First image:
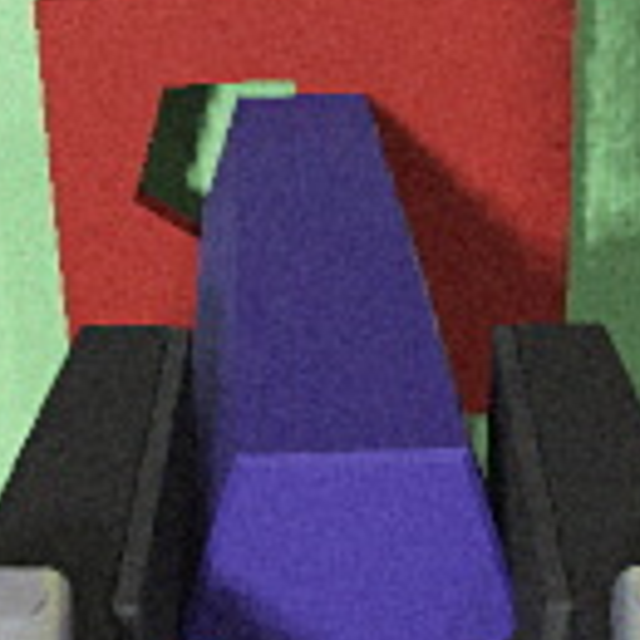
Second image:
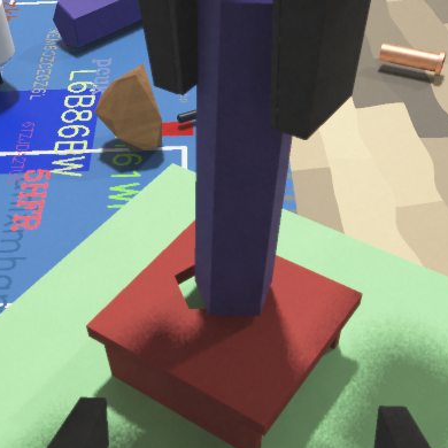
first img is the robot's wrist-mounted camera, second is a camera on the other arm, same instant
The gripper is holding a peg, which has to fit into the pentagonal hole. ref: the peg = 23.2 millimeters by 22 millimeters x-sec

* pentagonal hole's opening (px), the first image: (232, 166)
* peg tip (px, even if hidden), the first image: (301, 175)
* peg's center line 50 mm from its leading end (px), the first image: (323, 350)
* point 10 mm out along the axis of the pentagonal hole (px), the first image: (228, 195)
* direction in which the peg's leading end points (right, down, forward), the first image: [-0.06, -0.43, 0.90]
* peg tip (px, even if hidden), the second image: (233, 291)
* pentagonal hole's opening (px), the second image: (213, 283)
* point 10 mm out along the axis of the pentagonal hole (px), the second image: (212, 259)
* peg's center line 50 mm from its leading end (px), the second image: (244, 147)
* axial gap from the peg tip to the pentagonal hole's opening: 1.8 mm
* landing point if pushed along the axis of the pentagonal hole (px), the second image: (233, 295)
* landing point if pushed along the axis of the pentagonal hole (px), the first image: (301, 170)

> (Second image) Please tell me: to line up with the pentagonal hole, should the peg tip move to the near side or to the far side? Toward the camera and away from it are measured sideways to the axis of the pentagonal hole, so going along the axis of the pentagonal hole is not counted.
far side

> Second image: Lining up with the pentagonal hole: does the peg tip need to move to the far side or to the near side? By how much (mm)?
far side, 5.3 mm

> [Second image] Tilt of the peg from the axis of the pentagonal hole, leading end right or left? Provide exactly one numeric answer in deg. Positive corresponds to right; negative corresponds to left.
-3

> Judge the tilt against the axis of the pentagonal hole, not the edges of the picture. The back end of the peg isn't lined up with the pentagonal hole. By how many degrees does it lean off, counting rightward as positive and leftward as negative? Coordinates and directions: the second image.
+3°

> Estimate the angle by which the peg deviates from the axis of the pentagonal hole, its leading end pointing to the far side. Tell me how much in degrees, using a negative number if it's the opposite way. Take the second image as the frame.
0

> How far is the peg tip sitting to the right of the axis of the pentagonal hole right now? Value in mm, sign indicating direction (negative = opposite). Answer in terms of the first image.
8.1

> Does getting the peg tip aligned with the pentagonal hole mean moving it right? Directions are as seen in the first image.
no
